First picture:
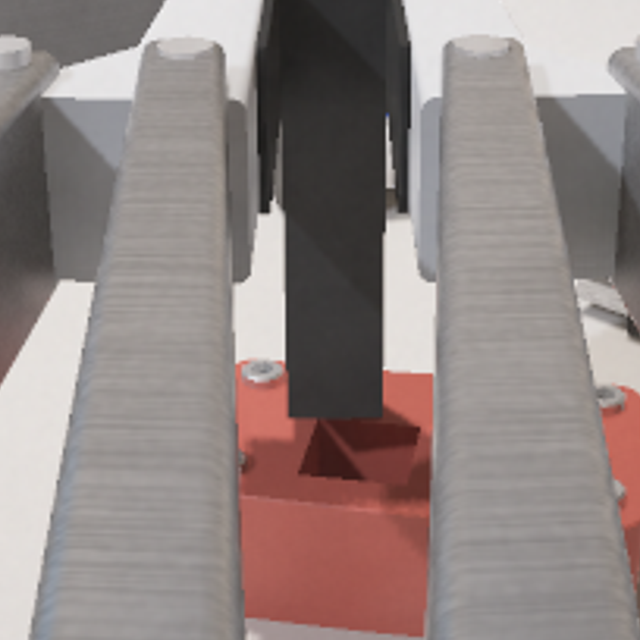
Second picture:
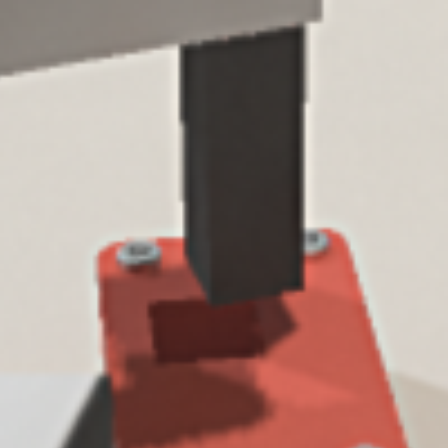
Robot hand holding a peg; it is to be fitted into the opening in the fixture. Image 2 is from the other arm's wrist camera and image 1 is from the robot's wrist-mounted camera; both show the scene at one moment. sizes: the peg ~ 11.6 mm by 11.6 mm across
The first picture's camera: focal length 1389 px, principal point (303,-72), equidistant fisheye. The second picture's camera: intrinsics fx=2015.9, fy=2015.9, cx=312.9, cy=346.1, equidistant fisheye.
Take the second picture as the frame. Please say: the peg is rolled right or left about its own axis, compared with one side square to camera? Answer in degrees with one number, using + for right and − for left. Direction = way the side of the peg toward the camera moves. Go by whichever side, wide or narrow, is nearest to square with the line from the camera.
17
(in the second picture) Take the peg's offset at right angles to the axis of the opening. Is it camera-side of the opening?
No.
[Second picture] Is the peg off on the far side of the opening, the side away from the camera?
Yes
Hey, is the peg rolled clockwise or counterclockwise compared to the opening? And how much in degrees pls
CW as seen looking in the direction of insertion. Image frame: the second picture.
11° counterclockwise
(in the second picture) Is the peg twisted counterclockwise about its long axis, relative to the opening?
yes
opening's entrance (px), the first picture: (360,450)
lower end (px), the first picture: (334,395)
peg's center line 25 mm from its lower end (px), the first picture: (334,217)
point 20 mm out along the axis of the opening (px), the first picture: (361,310)
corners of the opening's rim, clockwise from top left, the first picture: (318,417), (421,426), (406,485), (297,474)
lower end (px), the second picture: (243,274)
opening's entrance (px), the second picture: (205,328)
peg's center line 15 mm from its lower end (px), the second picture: (242,168)
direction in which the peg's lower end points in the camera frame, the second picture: [-0.01, 0.81, 0.58]
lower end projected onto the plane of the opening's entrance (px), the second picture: (243,306)
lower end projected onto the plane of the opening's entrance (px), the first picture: (335,425)
